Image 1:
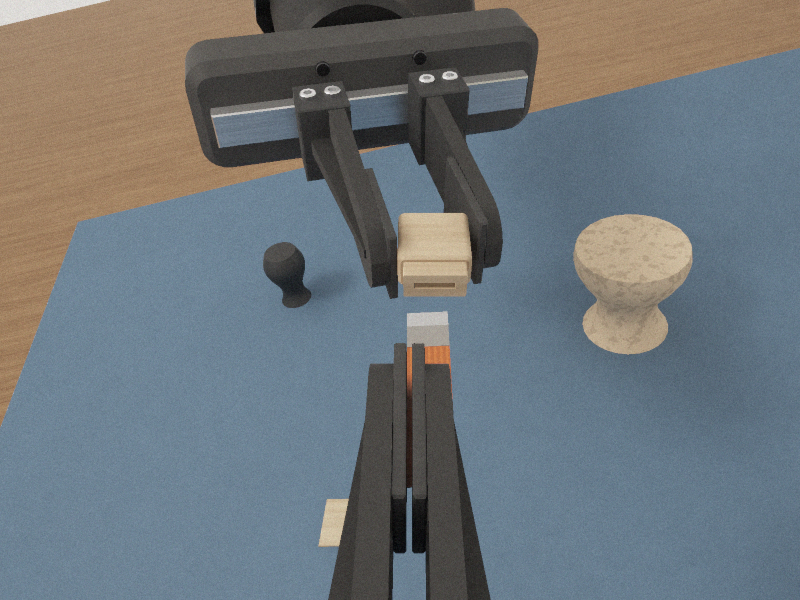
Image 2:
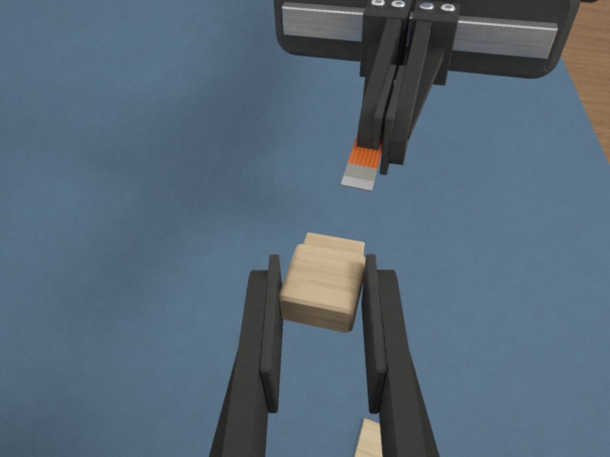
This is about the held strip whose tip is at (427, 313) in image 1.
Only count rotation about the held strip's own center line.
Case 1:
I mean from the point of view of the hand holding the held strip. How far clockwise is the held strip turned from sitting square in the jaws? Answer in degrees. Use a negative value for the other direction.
-4
